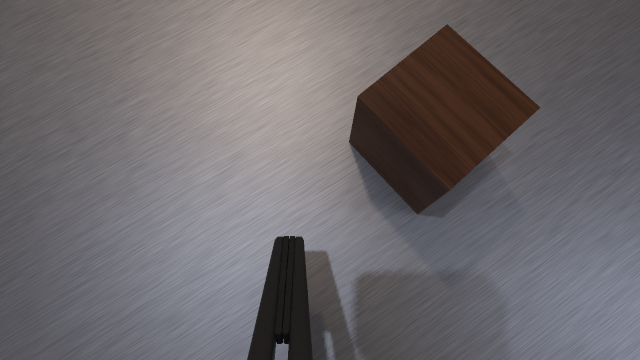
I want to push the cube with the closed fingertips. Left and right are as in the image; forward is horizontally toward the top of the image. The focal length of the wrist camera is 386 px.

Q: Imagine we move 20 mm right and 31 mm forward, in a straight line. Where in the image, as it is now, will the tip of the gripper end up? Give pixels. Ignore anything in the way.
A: [351, 150]

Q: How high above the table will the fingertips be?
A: 34 mm

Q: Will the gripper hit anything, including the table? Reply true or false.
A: false
